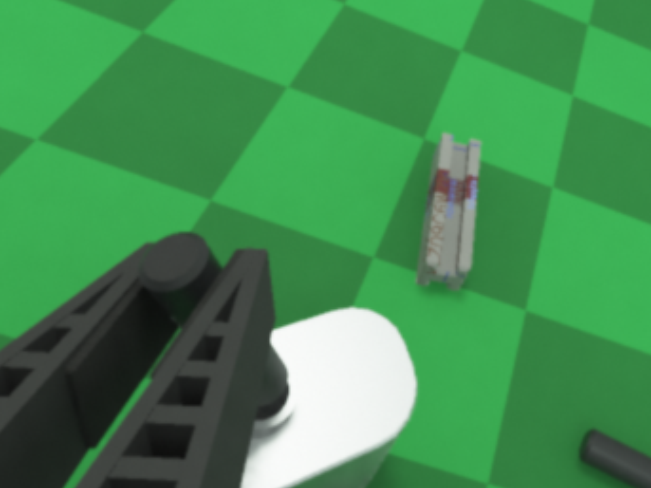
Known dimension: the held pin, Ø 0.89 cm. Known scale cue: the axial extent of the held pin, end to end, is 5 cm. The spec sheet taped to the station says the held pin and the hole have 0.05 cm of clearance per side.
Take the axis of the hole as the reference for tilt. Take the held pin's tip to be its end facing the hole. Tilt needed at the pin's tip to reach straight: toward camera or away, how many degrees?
Toward, 4.1°
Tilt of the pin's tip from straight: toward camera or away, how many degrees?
Away, 4.1°
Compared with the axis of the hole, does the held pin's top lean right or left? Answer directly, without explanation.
Left
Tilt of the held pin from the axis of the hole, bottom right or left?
Right
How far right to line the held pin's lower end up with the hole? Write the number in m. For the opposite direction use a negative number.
0.0001
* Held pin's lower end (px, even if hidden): (265, 383)
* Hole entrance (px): (263, 393)
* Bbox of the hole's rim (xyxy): [235, 367, 290, 420]
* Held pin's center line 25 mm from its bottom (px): (225, 330)
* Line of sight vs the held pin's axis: 25.1°
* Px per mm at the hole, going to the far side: 5.6
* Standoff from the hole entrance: 0.0051 m
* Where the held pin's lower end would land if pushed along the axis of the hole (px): (262, 393)
